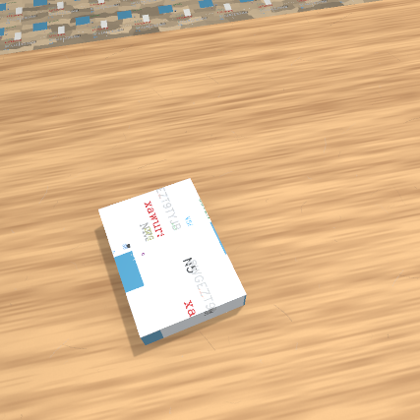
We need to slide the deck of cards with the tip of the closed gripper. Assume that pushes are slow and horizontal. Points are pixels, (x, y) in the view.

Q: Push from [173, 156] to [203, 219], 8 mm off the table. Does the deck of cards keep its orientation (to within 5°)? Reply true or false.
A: false

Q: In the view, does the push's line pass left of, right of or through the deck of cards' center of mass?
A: Right of it

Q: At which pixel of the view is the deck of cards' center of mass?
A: [169, 255]

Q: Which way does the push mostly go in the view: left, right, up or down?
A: down
